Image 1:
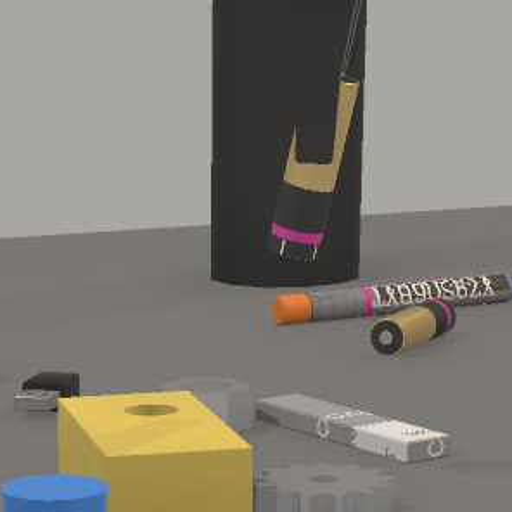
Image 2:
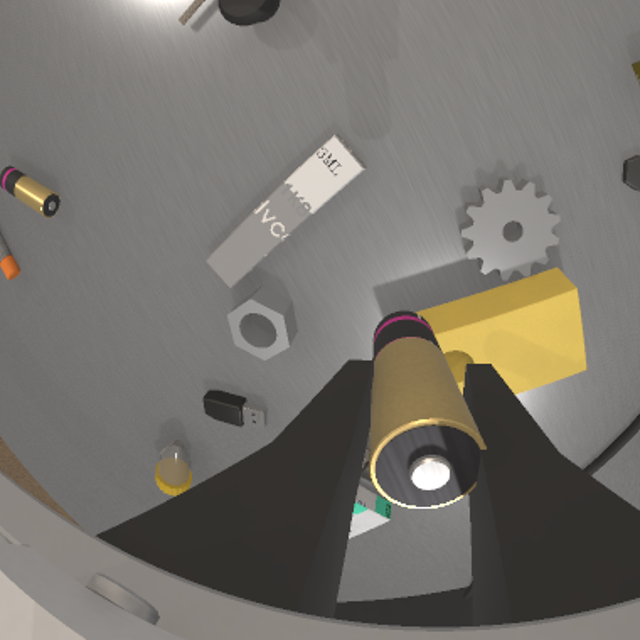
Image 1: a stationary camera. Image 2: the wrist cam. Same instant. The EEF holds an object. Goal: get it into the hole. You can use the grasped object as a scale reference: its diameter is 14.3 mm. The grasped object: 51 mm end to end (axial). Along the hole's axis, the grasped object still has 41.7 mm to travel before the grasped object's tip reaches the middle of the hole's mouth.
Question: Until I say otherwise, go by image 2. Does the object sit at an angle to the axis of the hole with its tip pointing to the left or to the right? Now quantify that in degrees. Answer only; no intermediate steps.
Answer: 6.1° left
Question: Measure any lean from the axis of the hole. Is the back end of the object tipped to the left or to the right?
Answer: right
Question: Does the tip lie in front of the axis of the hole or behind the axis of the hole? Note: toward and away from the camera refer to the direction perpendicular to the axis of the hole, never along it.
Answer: In front
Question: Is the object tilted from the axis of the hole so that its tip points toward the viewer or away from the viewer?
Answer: Away
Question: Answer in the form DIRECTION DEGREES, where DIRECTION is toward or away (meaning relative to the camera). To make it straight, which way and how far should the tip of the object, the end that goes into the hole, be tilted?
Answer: toward 12.0
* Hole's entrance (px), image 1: (151, 410)
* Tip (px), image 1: (292, 253)
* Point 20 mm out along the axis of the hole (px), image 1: (150, 340)
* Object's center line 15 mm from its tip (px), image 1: (304, 201)
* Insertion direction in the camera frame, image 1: [0.03, 0.95, 0.32]
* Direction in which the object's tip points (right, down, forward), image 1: [-0.17, 0.89, 0.43]
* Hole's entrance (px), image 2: (454, 367)
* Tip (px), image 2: (403, 339)
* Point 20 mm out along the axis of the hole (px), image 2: (459, 401)
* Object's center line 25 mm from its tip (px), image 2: (412, 383)
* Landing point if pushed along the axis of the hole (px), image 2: (405, 274)
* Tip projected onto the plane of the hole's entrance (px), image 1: (289, 397)
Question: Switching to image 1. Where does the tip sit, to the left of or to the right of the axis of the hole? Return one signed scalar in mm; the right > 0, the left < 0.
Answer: 40
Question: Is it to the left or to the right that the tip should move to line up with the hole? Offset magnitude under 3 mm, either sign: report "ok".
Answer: Left
